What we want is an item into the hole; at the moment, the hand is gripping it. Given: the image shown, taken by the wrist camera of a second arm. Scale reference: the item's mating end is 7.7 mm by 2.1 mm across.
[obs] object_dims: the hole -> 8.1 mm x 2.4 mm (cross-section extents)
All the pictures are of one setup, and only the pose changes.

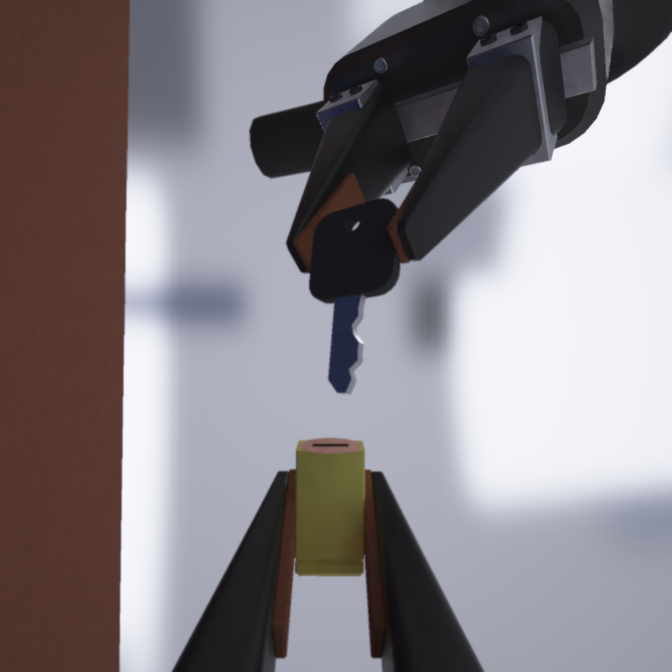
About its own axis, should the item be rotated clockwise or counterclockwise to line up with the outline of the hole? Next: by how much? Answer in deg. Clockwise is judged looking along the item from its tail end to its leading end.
Counterclockwise, 35°

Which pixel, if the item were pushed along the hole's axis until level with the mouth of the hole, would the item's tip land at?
(343, 447)

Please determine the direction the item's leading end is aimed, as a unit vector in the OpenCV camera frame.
[-0.07, 0.96, -0.27]

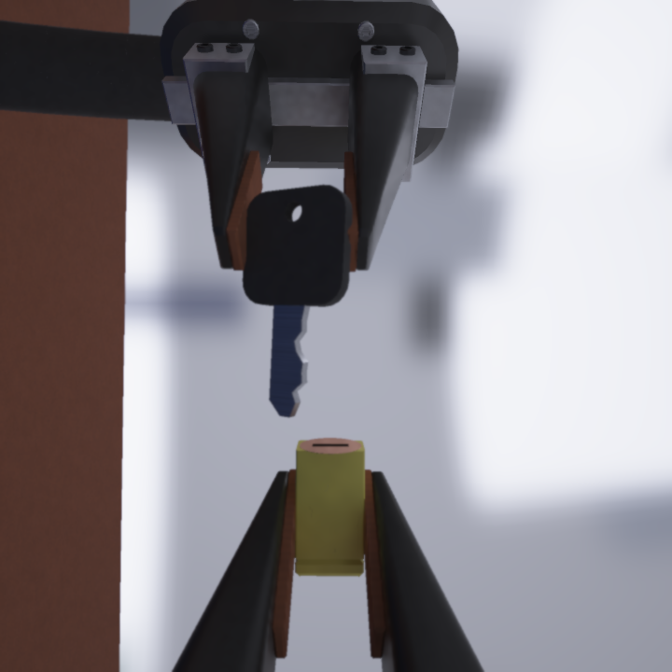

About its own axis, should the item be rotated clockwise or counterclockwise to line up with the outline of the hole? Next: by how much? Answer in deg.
Counterclockwise, 27°

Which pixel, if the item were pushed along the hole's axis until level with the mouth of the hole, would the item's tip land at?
(286, 457)

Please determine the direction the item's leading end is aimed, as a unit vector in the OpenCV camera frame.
[-0.05, 1.00, 0.00]

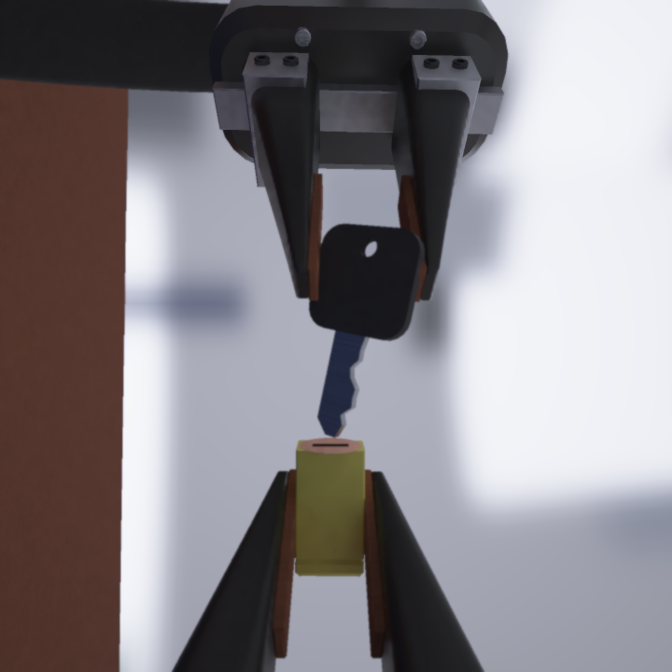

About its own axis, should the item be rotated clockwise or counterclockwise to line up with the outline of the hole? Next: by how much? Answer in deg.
Counterclockwise, 30°

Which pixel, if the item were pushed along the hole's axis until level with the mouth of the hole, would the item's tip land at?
(331, 449)

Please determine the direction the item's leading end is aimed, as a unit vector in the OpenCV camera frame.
[-0.20, 0.98, 0.02]

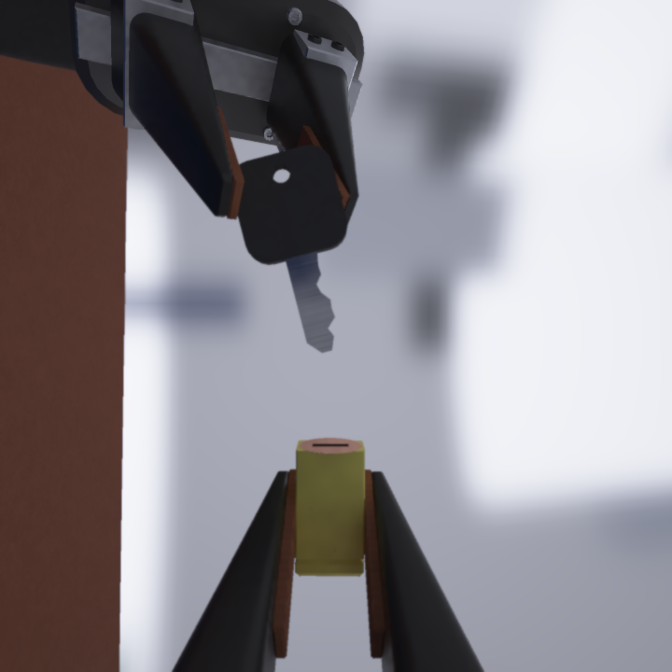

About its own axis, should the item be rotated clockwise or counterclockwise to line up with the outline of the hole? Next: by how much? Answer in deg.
Counterclockwise, 1°

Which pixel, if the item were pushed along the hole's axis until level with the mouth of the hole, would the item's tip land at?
(326, 443)

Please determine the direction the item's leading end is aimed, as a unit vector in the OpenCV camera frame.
[0.25, 0.97, 0.00]

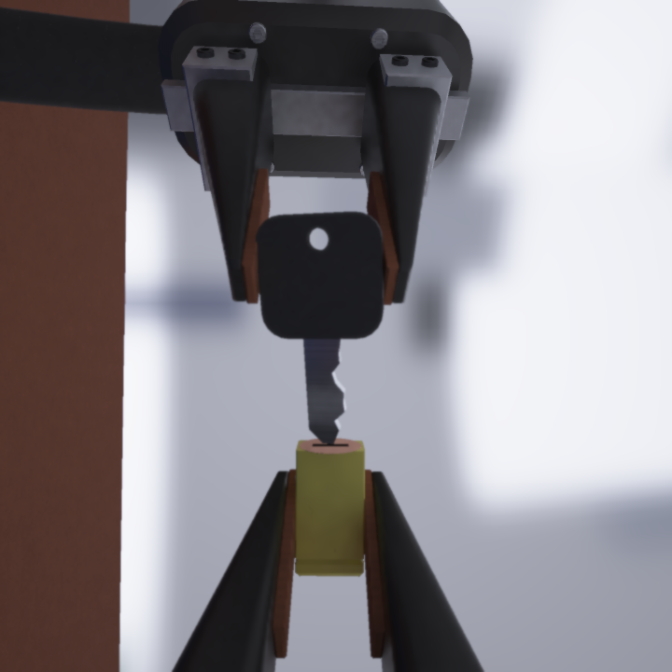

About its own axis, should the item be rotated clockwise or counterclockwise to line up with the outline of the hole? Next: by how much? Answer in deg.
Counterclockwise, 9°

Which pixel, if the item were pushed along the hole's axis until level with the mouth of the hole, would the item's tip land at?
(329, 454)

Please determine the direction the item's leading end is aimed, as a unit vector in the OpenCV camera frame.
[0.04, 0.97, 0.25]

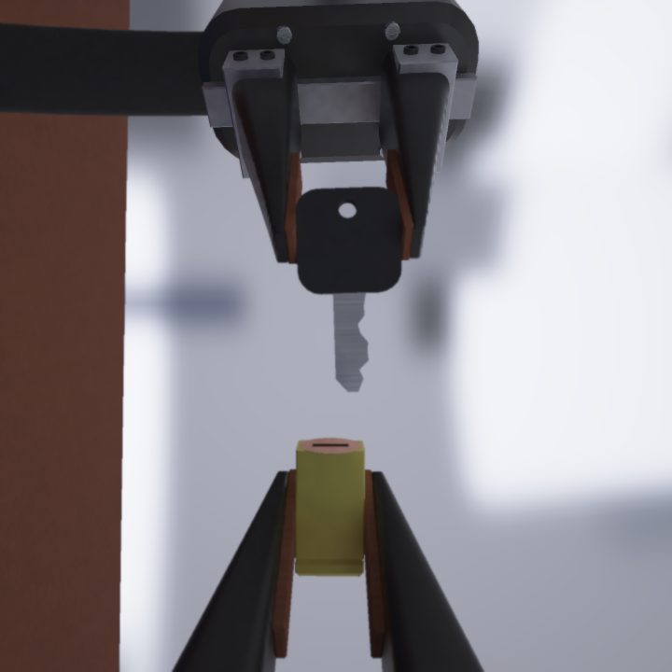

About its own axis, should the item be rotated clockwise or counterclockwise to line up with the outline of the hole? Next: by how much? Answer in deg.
Counterclockwise, 1°

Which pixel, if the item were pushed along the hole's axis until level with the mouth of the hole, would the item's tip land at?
(352, 443)

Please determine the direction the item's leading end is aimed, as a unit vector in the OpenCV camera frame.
[0.03, 1.00, 0.03]

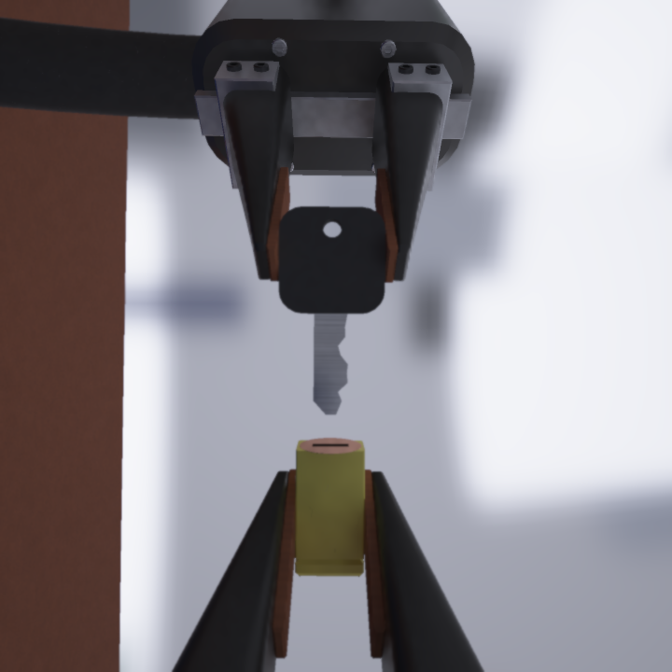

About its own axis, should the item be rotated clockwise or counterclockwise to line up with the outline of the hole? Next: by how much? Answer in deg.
0°

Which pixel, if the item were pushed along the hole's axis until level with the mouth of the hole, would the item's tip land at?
(330, 445)

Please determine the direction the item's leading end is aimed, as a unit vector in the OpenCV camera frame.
[-0.01, 1.00, 0.01]

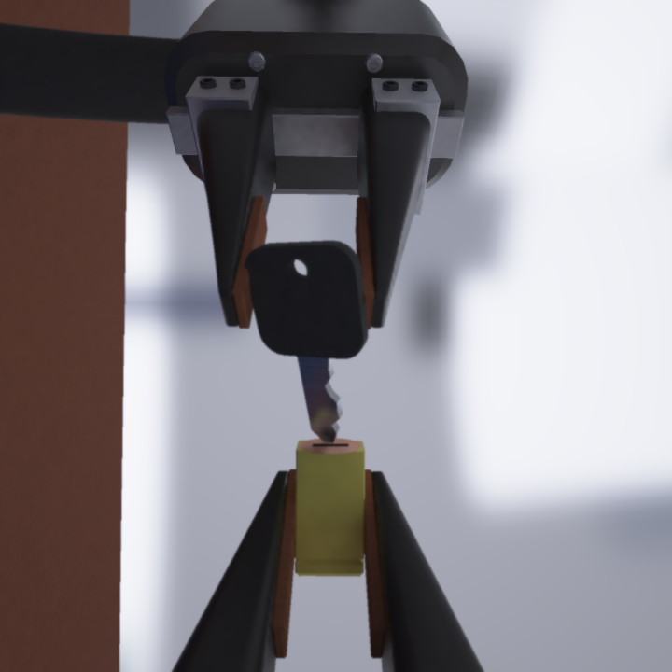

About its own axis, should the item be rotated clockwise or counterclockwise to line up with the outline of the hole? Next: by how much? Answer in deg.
Counterclockwise, 24°

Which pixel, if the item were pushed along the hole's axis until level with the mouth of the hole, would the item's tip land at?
(330, 442)

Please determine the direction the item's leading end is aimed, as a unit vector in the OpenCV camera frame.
[0.13, 0.90, 0.42]
